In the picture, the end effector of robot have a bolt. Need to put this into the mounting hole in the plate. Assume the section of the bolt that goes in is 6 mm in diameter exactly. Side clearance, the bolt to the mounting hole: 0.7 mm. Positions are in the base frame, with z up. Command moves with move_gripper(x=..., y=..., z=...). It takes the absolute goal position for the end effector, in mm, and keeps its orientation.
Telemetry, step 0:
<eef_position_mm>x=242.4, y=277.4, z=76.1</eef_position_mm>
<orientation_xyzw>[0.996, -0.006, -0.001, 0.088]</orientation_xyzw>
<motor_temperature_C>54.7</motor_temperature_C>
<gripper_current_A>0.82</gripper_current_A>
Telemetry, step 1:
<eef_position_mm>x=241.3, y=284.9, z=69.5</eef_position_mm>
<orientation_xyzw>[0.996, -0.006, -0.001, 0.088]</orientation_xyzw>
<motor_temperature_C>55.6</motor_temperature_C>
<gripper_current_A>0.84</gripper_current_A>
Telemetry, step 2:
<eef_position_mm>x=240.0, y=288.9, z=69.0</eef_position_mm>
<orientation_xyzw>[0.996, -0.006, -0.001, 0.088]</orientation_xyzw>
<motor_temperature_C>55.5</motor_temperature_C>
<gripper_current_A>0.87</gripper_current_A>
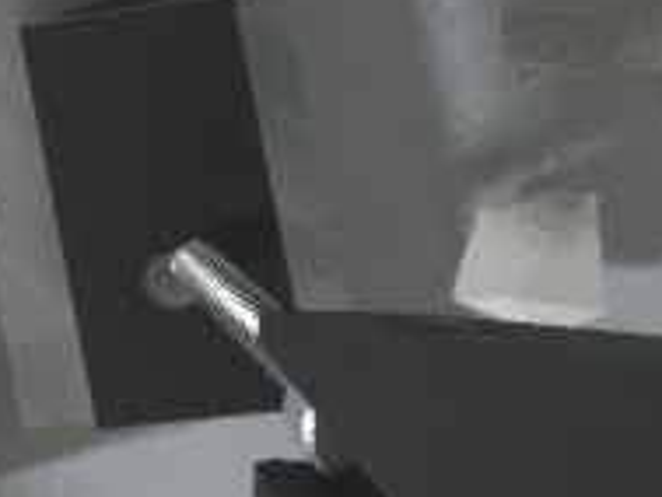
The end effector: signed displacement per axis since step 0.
x=-2.4, y=11.5, z=-7.1

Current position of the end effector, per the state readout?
x=240.0, y=288.9, z=69.0
